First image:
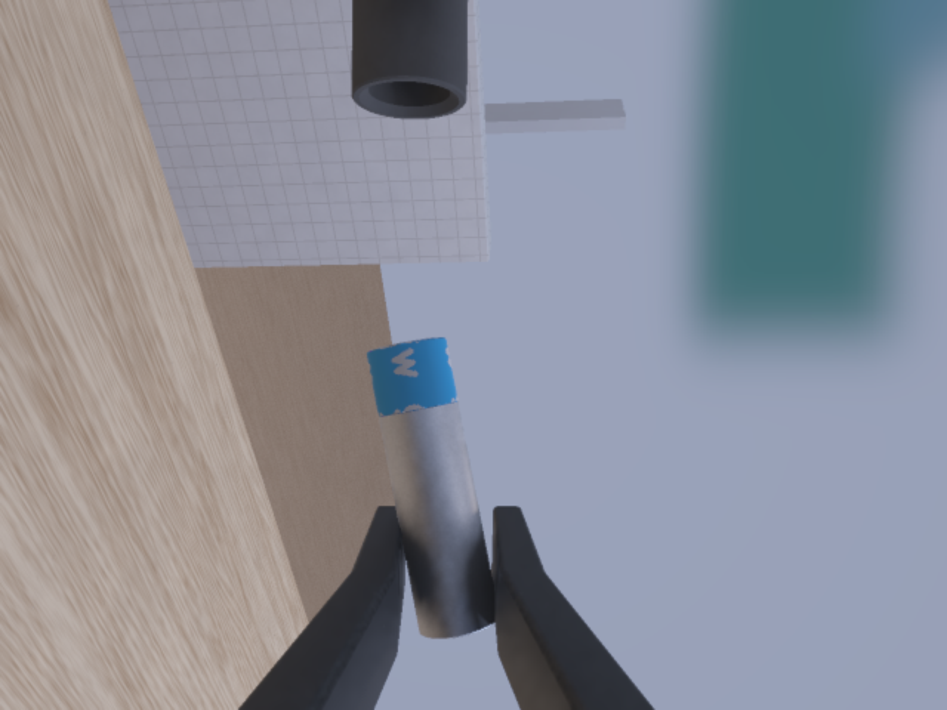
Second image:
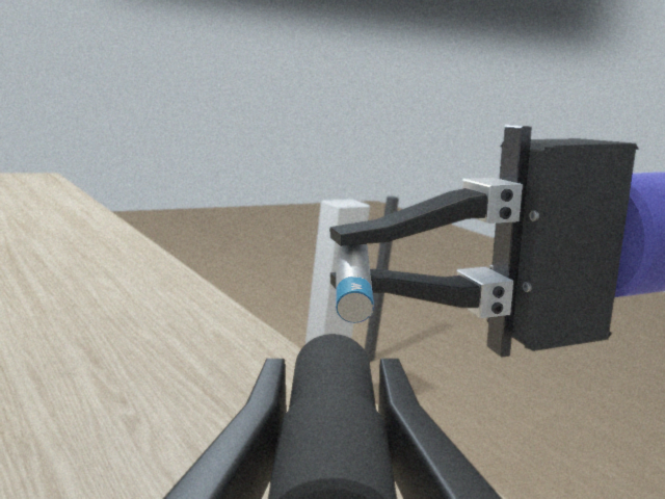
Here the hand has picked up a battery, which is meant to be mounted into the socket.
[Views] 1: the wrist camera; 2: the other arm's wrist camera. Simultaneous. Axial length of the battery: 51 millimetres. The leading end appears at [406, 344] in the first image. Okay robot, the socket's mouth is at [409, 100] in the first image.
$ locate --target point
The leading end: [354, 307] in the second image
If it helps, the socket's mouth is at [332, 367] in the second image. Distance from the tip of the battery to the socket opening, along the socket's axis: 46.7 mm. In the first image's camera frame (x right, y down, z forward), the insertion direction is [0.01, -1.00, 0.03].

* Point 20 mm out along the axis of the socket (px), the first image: [408, 205]
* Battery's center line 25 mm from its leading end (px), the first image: [432, 483]
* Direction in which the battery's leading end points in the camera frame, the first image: [-0.19, -0.98, 0.04]
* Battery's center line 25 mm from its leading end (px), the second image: [353, 275]
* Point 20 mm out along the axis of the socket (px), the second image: [332, 338]
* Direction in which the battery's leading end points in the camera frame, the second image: [-0.01, 0.45, -0.89]
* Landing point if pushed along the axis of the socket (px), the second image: [361, 366]
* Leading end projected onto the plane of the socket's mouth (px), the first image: [408, 83]
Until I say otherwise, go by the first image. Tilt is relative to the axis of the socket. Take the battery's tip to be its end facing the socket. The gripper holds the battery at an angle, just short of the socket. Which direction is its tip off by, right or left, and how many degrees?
Left, 11 degrees
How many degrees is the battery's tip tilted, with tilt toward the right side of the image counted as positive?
-11°
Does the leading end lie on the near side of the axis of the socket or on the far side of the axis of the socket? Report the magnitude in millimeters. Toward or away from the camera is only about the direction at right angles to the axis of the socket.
Near side, 8.4 mm
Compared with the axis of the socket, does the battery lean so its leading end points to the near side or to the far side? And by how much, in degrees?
Far side, 1 degree
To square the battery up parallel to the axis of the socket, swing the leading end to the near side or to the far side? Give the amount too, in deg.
Near side, 1 degree
